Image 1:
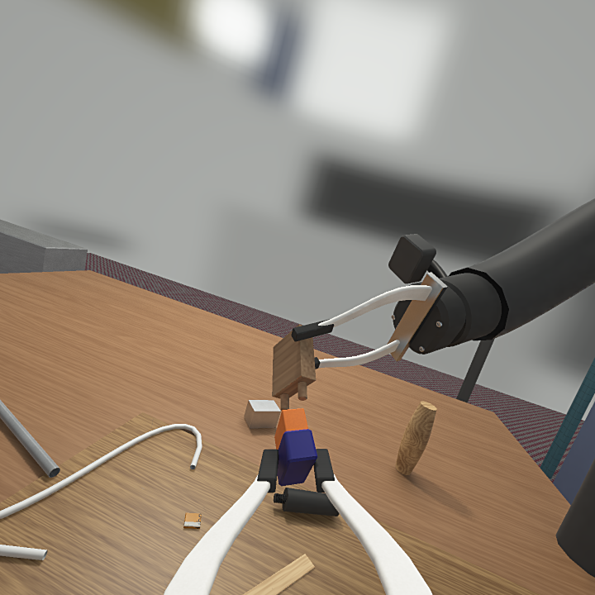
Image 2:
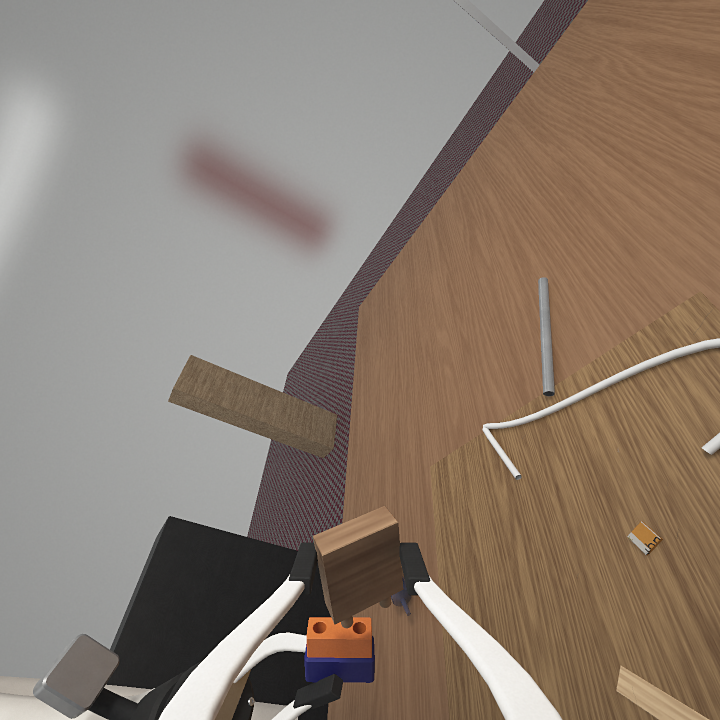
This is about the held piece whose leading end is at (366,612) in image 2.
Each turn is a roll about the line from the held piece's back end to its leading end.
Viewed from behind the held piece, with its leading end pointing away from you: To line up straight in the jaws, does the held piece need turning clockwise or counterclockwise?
clockwise

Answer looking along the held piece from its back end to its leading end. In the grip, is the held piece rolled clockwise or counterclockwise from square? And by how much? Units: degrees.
counterclockwise, 25°

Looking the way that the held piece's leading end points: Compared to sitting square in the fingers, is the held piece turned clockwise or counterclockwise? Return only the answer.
counterclockwise

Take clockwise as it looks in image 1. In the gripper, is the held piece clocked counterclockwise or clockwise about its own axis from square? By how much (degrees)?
clockwise, 25°
